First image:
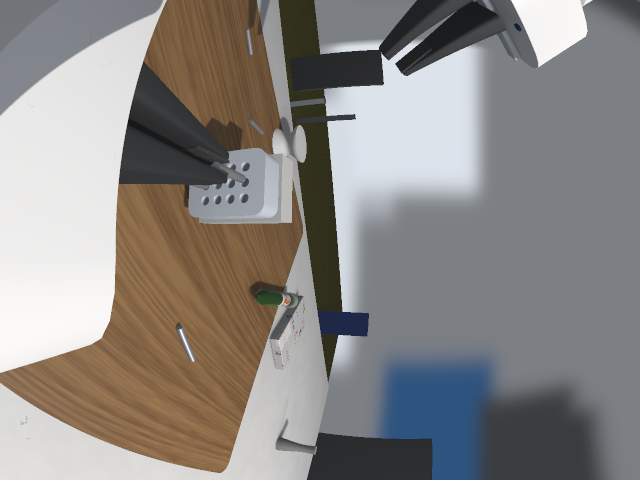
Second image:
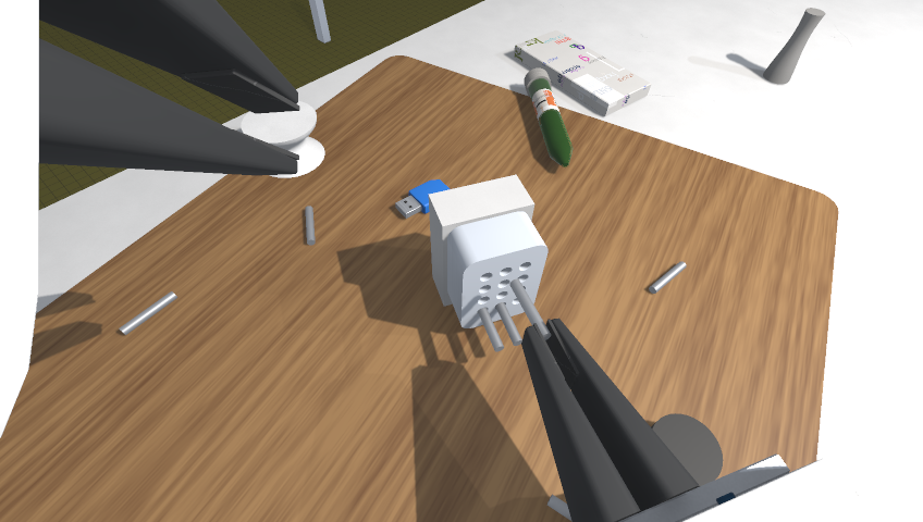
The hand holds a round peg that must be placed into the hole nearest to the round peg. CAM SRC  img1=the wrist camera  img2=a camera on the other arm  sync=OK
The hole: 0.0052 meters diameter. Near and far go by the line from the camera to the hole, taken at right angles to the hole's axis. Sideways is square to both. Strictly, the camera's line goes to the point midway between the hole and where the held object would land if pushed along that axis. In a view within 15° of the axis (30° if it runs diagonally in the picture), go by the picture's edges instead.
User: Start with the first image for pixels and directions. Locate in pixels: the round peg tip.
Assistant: [241, 178]
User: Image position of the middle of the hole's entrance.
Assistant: [244, 182]
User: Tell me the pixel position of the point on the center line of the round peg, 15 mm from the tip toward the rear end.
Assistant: [229, 173]
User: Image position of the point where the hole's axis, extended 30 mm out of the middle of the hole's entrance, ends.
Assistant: [215, 170]
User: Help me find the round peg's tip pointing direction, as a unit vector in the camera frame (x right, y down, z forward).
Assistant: [0.15, -0.01, 0.99]
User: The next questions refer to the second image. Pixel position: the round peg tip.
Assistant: [514, 282]
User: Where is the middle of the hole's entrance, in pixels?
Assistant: [505, 271]
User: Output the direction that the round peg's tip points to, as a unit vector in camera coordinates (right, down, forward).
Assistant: [-0.34, -0.70, 0.63]
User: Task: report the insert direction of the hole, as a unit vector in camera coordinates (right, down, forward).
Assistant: [-0.33, -0.75, 0.58]
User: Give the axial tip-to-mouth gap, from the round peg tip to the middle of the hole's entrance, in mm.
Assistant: 8.6
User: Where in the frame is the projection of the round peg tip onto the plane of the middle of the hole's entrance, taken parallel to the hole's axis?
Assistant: [506, 267]
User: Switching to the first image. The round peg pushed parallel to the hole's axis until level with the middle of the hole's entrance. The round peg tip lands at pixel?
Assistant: [249, 181]
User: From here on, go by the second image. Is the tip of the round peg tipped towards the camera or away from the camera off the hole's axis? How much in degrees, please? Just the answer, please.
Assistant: 4° away
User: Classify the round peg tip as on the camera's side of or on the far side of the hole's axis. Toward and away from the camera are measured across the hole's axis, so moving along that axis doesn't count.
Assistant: camera's side
